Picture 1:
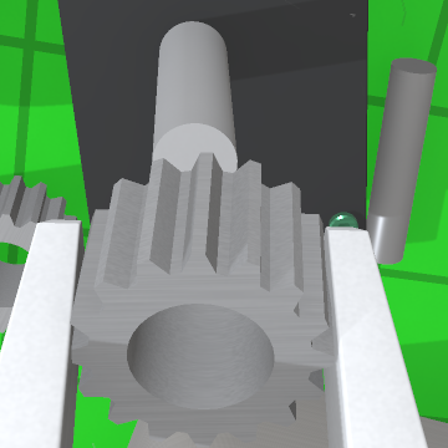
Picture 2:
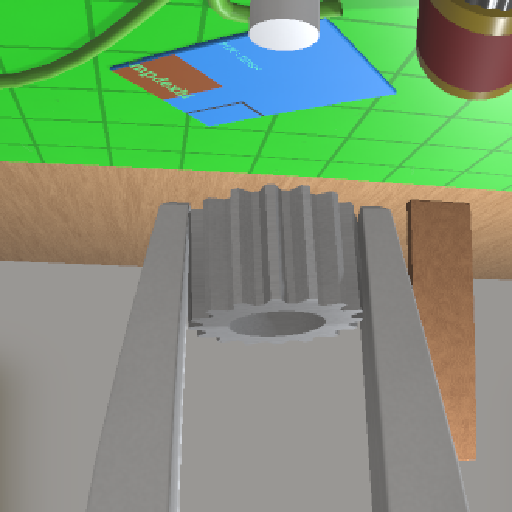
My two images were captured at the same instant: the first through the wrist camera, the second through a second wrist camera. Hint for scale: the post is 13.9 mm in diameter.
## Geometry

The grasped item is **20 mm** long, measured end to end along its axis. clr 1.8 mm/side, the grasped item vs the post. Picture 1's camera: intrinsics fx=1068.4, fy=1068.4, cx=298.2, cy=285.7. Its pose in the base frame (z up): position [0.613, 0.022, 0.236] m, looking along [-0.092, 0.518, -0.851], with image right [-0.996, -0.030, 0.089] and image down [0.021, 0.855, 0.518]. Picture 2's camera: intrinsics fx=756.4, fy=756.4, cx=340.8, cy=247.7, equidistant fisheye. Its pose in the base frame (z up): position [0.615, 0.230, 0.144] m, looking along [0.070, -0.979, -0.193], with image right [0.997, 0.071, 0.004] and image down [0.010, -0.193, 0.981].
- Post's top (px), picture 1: (195, 162)
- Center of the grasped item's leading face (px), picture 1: (208, 252)
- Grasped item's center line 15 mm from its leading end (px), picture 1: (203, 329)
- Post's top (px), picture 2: (283, 35)
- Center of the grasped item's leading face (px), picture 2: (271, 220)
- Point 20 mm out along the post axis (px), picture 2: (281, 129)
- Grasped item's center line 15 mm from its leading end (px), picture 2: (275, 297)
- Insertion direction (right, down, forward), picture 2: [0.00, -0.98, 0.19]
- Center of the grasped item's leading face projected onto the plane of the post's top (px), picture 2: (275, 43)
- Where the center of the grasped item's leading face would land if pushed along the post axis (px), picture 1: (204, 141)
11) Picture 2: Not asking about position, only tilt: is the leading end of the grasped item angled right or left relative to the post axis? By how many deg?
4 degrees left
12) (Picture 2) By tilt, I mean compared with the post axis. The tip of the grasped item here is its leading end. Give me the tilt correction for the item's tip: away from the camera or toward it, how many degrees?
Toward the camera, 9°
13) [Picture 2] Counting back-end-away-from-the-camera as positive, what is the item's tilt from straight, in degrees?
-9 degrees
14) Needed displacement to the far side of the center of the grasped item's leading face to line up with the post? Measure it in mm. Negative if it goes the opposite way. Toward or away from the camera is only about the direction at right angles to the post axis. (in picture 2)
-4
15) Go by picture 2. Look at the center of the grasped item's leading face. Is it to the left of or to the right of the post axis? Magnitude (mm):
2 mm left
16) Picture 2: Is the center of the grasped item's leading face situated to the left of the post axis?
Yes
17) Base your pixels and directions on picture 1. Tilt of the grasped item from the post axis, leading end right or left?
Right
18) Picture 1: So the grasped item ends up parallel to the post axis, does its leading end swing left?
Yes
